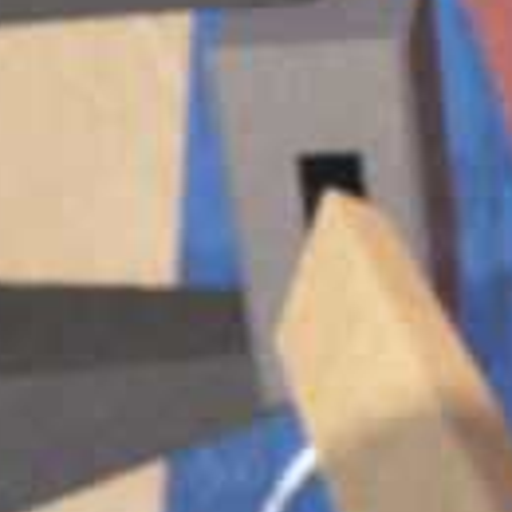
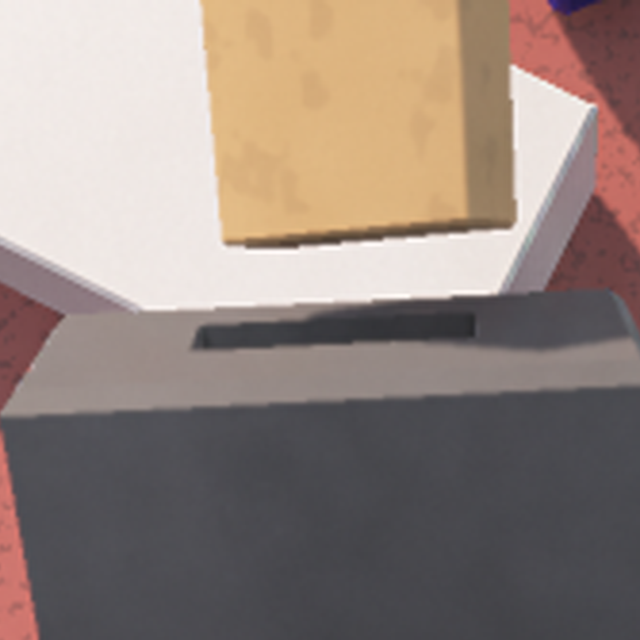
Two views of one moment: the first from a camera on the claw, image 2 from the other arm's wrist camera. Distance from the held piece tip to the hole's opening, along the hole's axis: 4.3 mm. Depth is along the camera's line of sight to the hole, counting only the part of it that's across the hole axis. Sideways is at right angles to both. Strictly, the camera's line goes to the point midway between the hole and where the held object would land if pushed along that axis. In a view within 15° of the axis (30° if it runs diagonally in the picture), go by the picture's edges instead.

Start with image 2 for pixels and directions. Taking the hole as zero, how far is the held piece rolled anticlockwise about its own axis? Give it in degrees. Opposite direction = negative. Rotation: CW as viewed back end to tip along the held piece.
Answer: -28.2
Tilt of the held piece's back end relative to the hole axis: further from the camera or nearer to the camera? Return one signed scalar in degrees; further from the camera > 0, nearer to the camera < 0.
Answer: 13.8
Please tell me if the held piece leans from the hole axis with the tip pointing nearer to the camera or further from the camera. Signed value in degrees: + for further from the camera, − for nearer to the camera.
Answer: -13.8
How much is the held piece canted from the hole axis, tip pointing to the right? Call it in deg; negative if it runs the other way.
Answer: -0.2
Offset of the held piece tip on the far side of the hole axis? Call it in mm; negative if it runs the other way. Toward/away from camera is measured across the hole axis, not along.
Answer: -0.9
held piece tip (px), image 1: (328, 277)
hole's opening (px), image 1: (339, 237)
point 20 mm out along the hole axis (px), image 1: (314, 319)
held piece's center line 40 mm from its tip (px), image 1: (411, 458)
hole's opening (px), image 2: (335, 331)
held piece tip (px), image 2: (368, 238)
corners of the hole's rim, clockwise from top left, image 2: (198, 324), (473, 311), (478, 337), (189, 351)
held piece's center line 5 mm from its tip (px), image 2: (360, 121)
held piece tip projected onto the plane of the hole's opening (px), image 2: (374, 333)
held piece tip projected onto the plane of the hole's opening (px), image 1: (333, 260)
